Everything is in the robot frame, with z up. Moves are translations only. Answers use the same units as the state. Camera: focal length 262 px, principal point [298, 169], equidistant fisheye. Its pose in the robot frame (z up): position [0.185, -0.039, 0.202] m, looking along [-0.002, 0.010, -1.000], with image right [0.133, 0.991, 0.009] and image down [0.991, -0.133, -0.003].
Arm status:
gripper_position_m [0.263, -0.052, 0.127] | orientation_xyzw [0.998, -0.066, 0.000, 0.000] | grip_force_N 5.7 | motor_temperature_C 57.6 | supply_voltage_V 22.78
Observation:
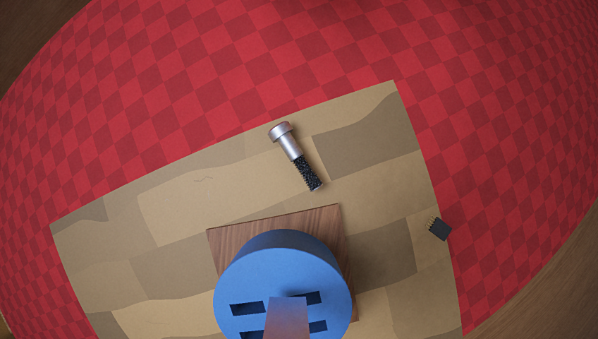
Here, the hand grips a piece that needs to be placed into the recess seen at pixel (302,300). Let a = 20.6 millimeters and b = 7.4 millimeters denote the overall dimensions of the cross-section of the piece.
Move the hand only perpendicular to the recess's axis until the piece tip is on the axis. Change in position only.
[0.006, 0.008, 0.000]

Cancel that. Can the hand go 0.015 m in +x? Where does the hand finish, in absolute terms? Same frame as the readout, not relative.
[0.278, -0.052, 0.127]
